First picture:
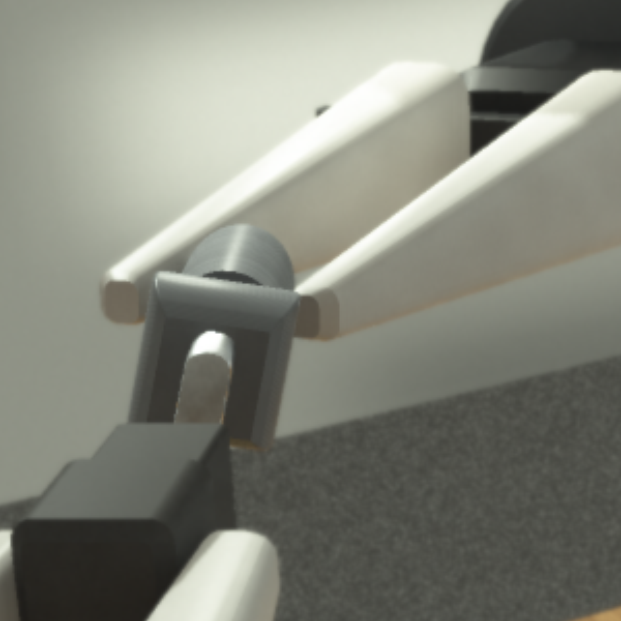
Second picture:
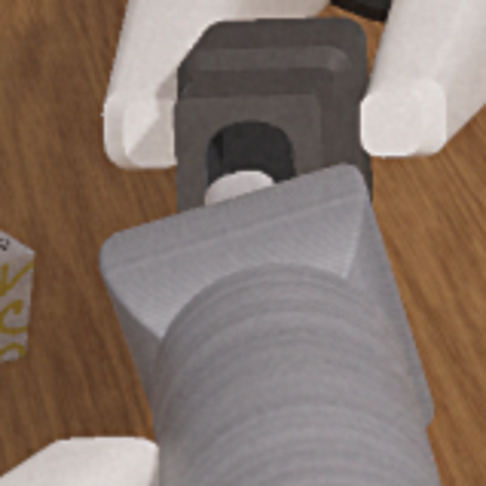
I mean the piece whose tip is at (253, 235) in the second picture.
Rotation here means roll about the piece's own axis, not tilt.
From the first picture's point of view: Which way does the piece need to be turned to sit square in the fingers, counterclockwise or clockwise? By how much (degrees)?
Counterclockwise, 11 deg
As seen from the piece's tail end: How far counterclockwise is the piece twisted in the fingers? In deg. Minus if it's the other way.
11
